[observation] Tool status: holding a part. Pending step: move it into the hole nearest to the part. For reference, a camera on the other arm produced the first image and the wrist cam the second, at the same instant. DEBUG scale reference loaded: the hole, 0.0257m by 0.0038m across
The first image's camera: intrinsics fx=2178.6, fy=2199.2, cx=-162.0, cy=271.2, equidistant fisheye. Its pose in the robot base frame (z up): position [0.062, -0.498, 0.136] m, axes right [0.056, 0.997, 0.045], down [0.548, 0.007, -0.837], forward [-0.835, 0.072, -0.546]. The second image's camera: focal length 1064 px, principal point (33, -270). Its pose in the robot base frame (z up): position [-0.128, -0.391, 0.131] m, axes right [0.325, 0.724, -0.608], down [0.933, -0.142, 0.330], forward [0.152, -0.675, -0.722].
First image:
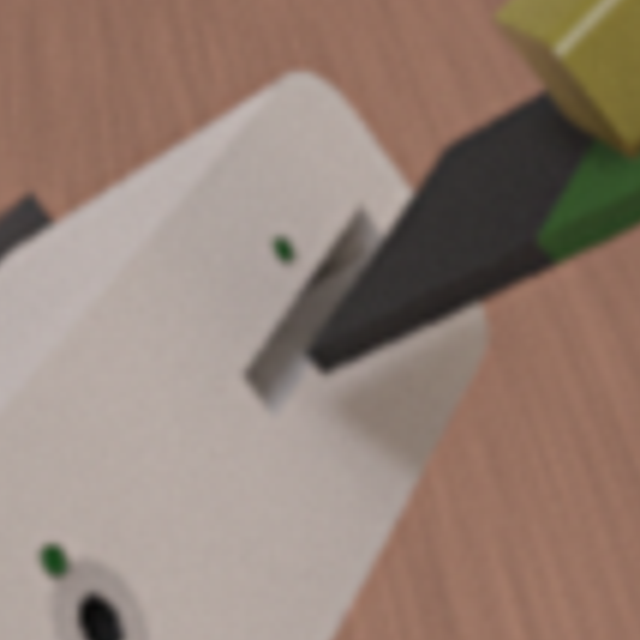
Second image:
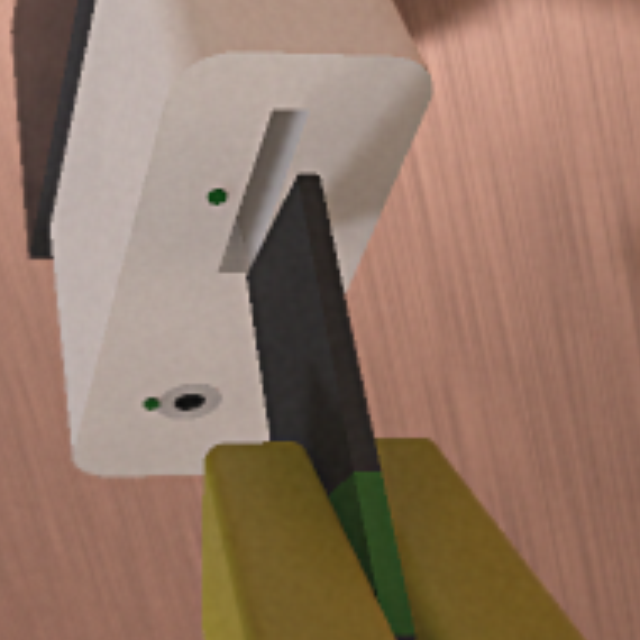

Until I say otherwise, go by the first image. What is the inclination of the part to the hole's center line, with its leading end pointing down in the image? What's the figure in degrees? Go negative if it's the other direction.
-1
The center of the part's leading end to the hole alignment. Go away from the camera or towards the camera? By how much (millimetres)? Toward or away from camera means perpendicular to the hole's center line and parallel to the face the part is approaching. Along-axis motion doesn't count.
towards, 2.3 mm
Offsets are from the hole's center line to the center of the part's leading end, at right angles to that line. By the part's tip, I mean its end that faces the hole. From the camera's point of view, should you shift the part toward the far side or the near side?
The near side
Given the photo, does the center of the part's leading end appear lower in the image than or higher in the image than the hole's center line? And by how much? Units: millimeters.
higher, 0.7 mm
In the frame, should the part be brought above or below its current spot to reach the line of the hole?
Below
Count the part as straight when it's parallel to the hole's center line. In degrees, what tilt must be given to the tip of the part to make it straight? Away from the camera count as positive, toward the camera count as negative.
-14°
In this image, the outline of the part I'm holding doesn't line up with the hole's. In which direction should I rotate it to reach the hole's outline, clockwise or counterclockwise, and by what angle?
Clockwise, 4°.
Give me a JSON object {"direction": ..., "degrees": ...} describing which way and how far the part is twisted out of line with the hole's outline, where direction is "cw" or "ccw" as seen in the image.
{"direction": "ccw", "degrees": 4}
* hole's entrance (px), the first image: (320, 304)
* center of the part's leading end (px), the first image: (386, 256)
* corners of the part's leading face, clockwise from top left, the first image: (443, 146), (461, 167), (321, 377), (301, 354)
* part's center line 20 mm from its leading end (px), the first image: (589, 149)
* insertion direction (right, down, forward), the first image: [-0.62, 0.42, 0.67]
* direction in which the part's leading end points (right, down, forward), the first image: [-0.46, 0.33, 0.82]
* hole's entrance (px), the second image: (261, 195)
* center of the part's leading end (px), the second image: (279, 227)
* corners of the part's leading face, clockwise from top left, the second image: (296, 173), (319, 173), (265, 273), (245, 273)
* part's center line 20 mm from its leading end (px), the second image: (322, 474)
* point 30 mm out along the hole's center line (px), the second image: (361, 534)
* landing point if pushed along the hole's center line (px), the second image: (265, 180)
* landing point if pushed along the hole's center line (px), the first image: (330, 287)
